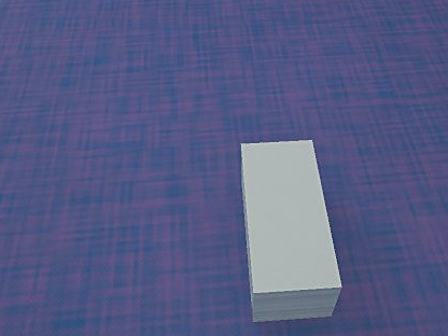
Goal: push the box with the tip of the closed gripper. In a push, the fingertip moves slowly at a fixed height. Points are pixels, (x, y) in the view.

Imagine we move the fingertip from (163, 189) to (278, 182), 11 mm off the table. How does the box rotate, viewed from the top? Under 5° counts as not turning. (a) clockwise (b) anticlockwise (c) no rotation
a
